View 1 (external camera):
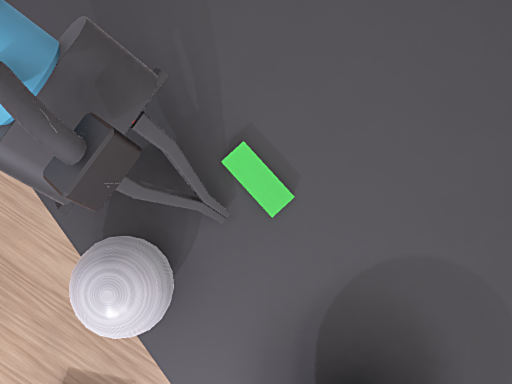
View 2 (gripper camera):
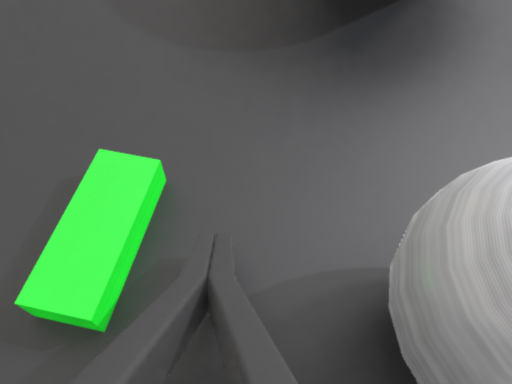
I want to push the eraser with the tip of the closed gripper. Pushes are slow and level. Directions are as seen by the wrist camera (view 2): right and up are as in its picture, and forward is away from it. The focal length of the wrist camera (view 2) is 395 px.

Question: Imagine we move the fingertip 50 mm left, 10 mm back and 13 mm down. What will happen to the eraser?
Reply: It slides, and turns clockwise by about 40° (seen from above).

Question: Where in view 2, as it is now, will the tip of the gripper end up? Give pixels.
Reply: [37, 300]

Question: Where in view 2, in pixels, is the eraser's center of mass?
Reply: [101, 232]

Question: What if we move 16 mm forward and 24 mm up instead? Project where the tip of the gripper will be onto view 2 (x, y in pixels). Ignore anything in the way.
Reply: [220, 176]
